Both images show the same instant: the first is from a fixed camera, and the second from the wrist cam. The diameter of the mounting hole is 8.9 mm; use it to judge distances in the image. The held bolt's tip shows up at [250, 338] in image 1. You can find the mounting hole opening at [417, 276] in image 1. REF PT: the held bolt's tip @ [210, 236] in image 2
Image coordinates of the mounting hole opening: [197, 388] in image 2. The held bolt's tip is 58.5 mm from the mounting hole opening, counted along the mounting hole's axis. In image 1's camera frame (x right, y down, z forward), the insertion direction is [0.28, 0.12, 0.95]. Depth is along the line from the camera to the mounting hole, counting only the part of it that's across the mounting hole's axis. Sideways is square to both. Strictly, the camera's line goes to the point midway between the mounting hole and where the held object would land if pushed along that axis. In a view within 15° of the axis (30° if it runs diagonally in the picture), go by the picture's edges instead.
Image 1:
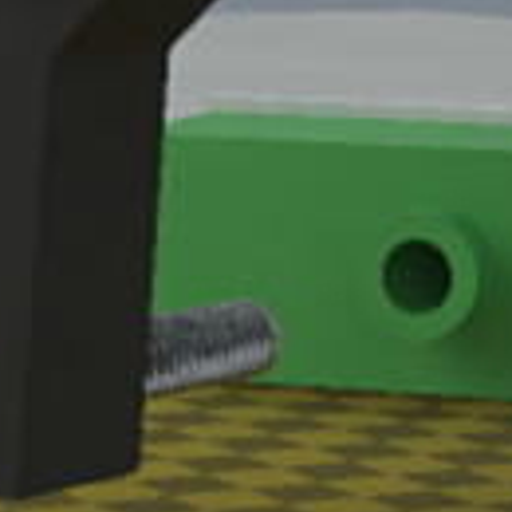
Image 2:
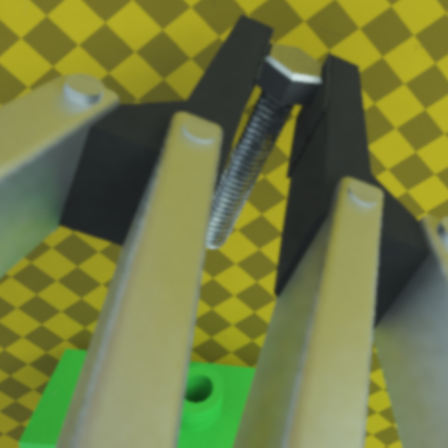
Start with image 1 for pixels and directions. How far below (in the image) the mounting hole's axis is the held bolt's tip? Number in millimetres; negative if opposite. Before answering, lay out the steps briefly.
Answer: Leading end at [250, 338], mounting hole at [417, 276]
Gap along the axis ≈ 58.5 mm
Pushed straight in, it lands at [417, 270]
Its miss has a component of 6.1 px up in the image
Scale that way ≈ 8.64 px/mm
Offset = 6.1 / 8.64 = 0.7 mm
=> -0.7
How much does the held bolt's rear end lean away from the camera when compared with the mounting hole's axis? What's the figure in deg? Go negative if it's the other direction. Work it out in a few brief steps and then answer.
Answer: If it were straight, the held bolt would be seen about 21° from end-on
It's seen about 36° from end-on
Its rear end leans 36 - 21 = 15° away from the camera, so its leading end points toward the camera
=> 15
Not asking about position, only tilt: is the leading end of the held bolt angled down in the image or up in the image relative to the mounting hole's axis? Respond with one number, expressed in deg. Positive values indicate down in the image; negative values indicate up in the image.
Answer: 7
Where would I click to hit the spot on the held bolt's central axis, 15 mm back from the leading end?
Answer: [162, 355]
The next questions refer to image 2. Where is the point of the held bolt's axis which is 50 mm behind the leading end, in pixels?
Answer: [292, 68]
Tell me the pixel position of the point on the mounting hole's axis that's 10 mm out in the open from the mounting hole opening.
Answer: [199, 365]
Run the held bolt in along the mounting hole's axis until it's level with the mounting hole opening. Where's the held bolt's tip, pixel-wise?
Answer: [196, 391]
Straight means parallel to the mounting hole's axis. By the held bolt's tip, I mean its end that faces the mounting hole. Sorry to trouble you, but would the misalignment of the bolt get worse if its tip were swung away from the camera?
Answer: Yes
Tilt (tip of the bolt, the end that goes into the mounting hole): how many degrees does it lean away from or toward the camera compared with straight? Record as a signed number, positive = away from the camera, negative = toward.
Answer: 3°
